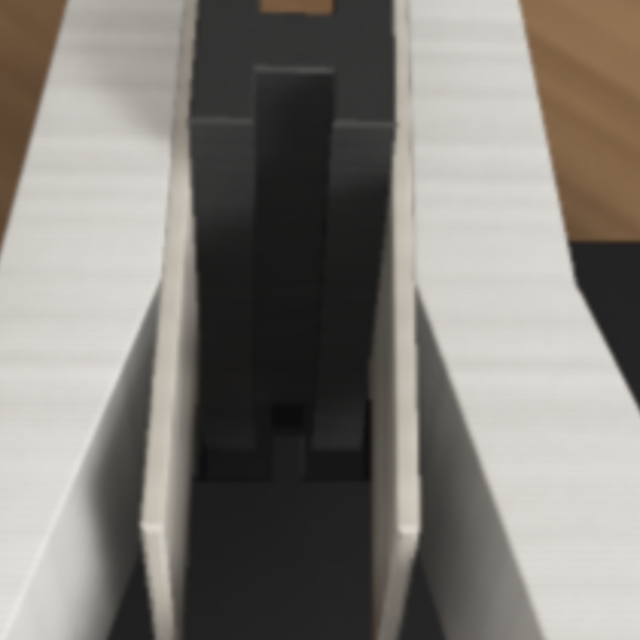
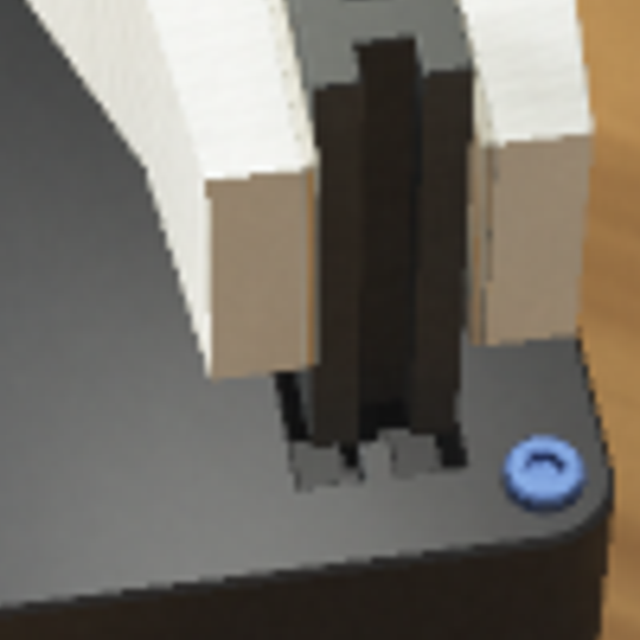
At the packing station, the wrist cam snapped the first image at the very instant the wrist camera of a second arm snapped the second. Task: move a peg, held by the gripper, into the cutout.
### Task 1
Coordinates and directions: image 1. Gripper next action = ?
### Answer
It's lined up and straight, so push it straight in.
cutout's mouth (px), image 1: (288, 396)
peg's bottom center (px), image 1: (285, 379)
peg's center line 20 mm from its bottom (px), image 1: (289, 236)
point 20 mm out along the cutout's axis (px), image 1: (292, 259)
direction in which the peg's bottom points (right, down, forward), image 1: [-0.08, 0.64, 0.76]
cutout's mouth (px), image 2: (368, 409)
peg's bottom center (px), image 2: (372, 383)
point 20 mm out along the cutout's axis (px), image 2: (372, 242)
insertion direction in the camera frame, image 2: [0.03, 0.59, 0.81]
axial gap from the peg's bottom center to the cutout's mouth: 3.1 mm
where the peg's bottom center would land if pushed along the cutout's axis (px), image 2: (371, 407)
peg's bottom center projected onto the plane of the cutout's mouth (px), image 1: (284, 397)

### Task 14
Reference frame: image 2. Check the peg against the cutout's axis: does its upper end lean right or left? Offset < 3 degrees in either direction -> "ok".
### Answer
ok
